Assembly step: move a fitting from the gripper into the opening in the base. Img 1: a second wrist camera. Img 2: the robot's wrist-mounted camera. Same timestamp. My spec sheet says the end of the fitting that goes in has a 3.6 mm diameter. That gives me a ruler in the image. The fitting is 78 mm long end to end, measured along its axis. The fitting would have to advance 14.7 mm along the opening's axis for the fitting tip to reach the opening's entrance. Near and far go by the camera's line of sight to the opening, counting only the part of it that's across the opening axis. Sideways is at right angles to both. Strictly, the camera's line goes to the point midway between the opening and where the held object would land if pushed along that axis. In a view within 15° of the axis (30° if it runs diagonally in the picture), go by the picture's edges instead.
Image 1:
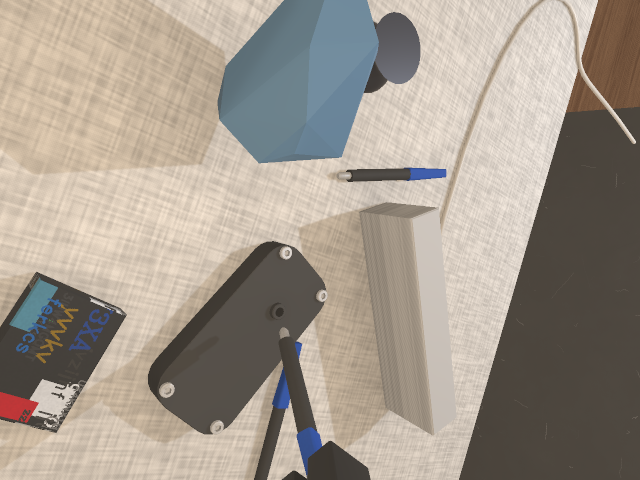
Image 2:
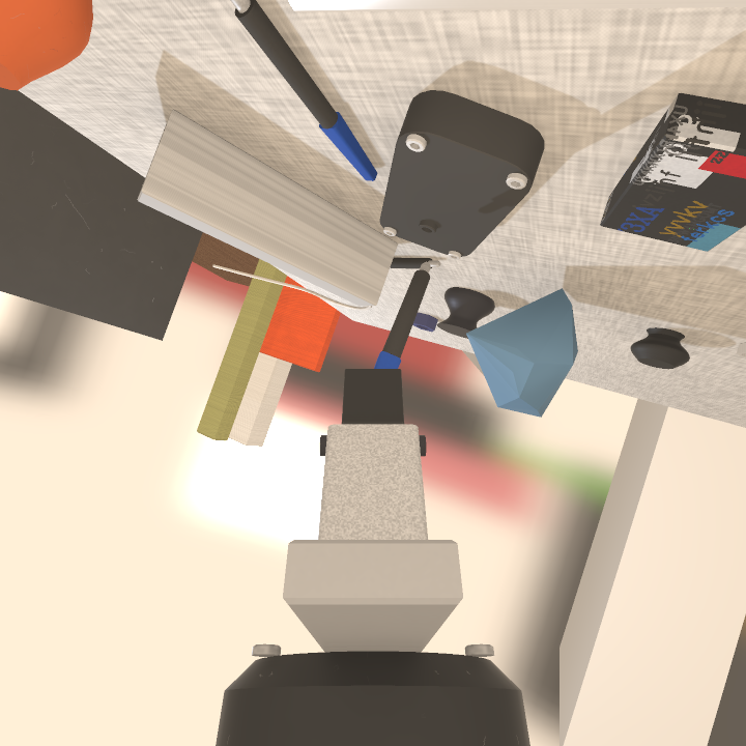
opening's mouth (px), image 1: (279, 312)
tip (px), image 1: (283, 329)
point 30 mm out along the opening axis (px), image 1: (321, 332)
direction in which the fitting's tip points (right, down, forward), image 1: [-0.23, -0.54, 0.81]
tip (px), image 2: (426, 264)
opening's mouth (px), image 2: (426, 230)
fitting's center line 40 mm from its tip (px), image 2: (396, 342)
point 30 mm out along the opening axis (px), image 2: (401, 302)
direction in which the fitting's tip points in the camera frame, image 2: [0.31, -0.76, 0.57]
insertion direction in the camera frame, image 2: [0.33, -0.94, 0.05]
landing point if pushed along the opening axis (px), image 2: (439, 227)
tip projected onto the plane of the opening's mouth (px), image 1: (264, 319)
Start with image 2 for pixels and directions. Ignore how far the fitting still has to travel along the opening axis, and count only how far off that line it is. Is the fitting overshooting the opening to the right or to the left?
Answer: right
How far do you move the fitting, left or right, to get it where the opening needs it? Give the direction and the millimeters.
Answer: 4.2 mm left
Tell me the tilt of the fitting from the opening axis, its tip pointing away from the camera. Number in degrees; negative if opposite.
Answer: 32
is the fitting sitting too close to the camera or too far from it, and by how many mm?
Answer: too close to the camera, 6.4 mm
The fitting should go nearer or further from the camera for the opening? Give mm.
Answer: Further, 6.4 mm.
